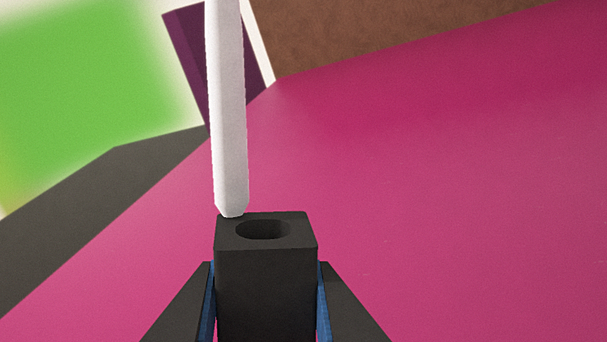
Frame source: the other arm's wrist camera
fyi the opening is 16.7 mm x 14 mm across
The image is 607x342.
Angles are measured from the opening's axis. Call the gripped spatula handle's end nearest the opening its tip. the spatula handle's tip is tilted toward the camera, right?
yes
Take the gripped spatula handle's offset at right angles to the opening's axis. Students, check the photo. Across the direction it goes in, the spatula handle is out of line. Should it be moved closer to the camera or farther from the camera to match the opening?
Closer
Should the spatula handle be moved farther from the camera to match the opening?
No
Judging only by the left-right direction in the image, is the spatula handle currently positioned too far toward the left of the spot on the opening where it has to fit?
Yes
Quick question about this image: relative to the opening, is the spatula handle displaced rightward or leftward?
It's displaced leftward.
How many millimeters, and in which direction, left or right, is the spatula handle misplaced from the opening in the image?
9 mm, left
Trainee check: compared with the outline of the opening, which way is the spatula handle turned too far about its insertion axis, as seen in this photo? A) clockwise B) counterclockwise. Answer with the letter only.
B
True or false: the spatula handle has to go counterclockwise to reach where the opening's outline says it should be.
False.
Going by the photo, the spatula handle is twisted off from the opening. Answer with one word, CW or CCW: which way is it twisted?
CCW
